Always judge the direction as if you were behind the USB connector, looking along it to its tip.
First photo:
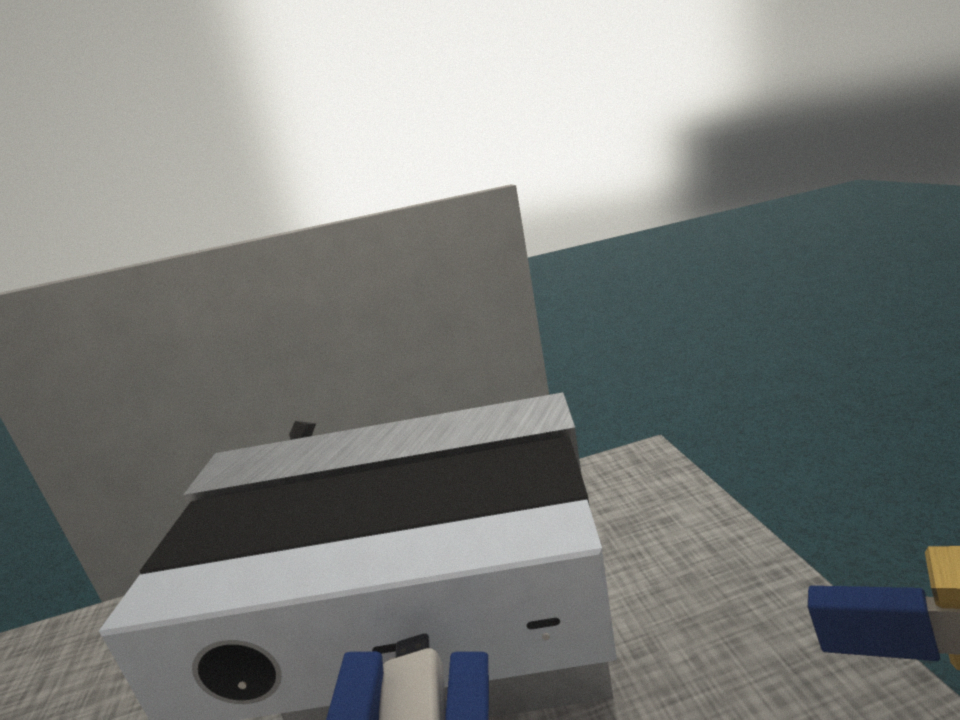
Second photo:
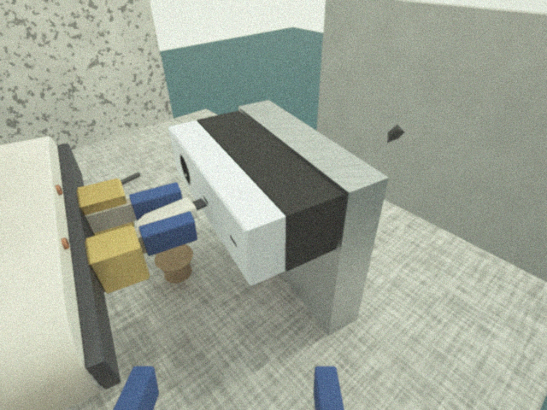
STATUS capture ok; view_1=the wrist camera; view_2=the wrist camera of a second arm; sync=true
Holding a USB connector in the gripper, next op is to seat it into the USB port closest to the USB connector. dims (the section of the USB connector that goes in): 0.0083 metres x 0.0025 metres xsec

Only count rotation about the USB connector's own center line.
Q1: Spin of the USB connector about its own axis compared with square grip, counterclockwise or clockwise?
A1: Counterclockwise
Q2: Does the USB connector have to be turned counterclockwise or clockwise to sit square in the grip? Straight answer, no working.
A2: Clockwise
